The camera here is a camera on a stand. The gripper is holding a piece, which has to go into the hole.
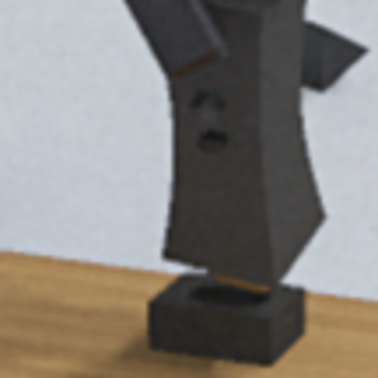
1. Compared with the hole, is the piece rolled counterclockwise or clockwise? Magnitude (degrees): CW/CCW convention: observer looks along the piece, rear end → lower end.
4 deg clockwise
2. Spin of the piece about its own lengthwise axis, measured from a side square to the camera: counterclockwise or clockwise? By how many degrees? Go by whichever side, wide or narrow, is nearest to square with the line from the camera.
27 deg clockwise
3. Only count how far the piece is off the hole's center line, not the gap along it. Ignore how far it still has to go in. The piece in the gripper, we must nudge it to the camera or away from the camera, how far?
Away from the camera, 5.3 mm.
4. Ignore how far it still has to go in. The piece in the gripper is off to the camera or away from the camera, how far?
To the camera, 5.3 mm.
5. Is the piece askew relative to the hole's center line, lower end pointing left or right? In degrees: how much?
2 deg right
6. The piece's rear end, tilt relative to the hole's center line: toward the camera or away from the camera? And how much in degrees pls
18 deg toward
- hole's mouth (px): x=226, y=294
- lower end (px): x=246, y=274
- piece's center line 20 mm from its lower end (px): x=239, y=156
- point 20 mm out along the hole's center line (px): x=225, y=156
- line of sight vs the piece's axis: 51 deg
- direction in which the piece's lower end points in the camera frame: [0.05, 0.85, 0.53]
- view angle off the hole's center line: 69 deg
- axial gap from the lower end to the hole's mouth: 4.9 mm
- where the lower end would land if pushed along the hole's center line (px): x=246, y=307
